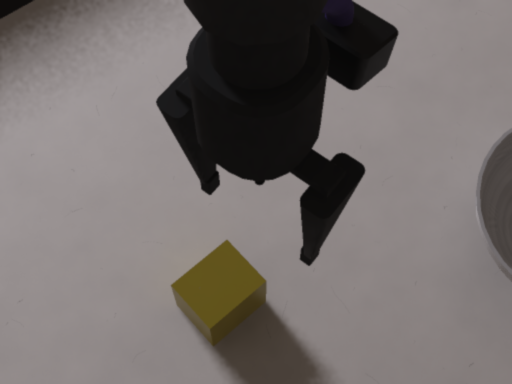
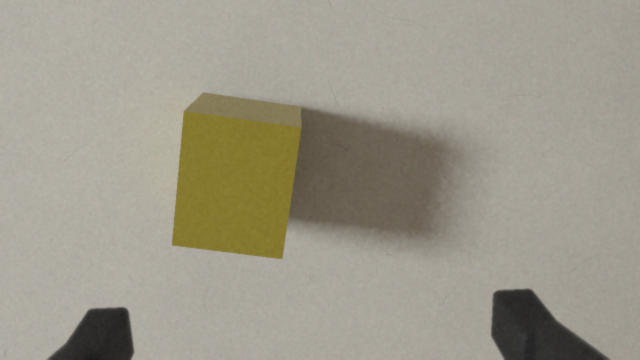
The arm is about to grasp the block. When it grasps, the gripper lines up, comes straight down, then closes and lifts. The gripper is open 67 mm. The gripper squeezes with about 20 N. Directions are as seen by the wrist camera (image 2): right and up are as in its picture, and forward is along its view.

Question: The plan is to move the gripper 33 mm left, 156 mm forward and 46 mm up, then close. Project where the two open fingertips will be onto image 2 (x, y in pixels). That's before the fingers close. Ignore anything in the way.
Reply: (164, 139) and (317, 133)

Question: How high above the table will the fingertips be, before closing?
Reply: 17 mm

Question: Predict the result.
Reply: It's held firmly, and lifts cleanly.
